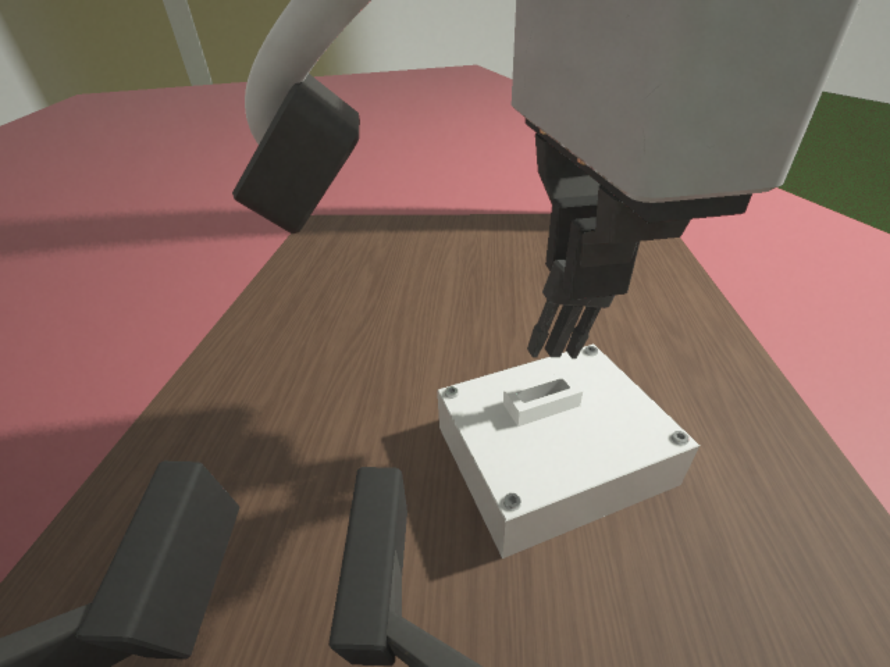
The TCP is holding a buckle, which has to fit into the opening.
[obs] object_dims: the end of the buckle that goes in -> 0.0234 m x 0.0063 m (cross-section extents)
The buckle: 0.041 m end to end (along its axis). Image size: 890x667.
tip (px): [551, 353]
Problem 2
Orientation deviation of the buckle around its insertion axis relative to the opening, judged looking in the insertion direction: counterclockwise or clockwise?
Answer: clockwise
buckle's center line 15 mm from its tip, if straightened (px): [555, 325]
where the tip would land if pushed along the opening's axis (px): [546, 391]
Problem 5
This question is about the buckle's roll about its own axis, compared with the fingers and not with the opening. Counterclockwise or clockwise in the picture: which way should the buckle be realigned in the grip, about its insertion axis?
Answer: clockwise
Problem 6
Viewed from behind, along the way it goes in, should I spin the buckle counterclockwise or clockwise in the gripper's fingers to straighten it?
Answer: clockwise
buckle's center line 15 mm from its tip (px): [564, 324]
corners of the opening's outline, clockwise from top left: [515, 392], [562, 377], [571, 388], [523, 403]
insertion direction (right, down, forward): [0.04, 0.79, 0.61]
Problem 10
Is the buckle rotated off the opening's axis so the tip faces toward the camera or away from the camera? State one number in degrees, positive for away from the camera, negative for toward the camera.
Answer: -8
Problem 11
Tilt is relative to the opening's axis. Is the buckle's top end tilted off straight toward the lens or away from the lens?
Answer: Away from the lens, 8 degrees.
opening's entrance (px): [543, 390]
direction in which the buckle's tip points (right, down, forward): [-0.22, 0.81, 0.53]
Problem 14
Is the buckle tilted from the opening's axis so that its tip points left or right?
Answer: left
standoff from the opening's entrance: 22 mm
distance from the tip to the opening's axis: 1 mm
